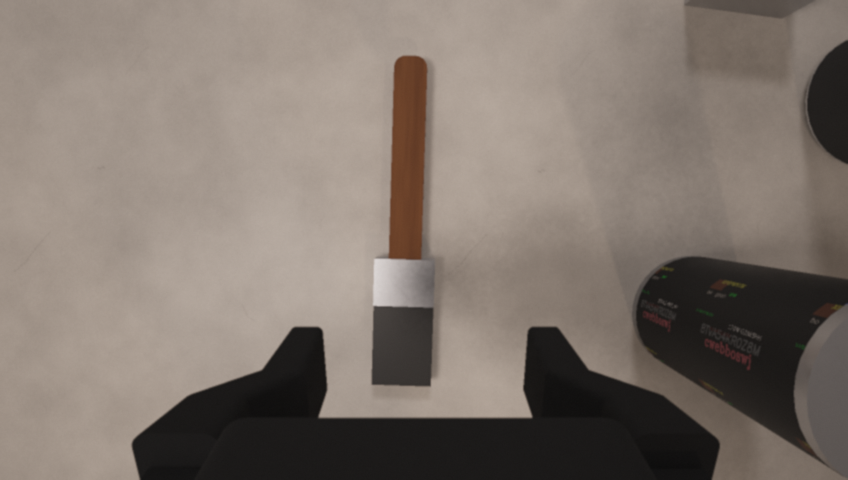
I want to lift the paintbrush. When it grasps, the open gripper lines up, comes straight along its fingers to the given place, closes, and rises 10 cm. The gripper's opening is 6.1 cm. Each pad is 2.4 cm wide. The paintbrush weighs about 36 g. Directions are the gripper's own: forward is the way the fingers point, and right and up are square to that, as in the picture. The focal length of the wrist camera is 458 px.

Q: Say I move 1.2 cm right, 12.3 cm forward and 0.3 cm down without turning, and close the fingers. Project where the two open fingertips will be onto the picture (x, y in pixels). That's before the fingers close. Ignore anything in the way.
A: [391, 241] and [500, 241]

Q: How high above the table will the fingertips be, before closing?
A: 0.6 cm

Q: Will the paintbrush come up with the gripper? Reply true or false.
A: false

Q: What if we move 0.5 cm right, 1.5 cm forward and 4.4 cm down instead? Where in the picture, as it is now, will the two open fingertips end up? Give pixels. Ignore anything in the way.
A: [354, 441] and [520, 441]
